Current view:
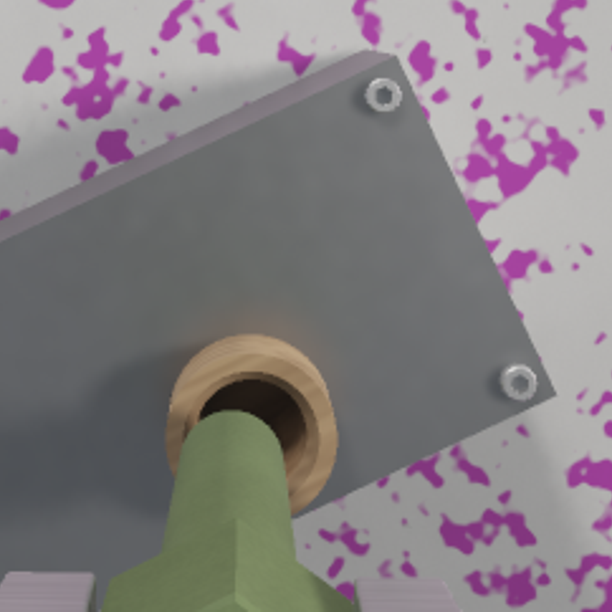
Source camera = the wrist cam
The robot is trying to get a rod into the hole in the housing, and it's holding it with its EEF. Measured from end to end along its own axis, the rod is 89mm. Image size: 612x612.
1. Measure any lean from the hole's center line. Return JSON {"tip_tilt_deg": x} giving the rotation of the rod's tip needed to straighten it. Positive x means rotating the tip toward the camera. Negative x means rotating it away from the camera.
{"tip_tilt_deg": 6.4}
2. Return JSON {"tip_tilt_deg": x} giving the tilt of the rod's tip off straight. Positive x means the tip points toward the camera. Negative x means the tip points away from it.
{"tip_tilt_deg": -6.4}
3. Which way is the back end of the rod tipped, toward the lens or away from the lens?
Toward the lens
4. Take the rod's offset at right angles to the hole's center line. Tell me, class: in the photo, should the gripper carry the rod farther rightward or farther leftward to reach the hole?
It should carry it farther rightward.
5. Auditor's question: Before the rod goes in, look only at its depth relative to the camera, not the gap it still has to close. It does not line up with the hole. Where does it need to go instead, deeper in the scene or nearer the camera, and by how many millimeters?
Nearer the camera, 1.1 mm
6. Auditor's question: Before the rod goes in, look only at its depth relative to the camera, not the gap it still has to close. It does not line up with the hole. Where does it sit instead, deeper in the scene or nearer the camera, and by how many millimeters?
Deeper in the scene, 1.1 mm
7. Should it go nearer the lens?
Yes
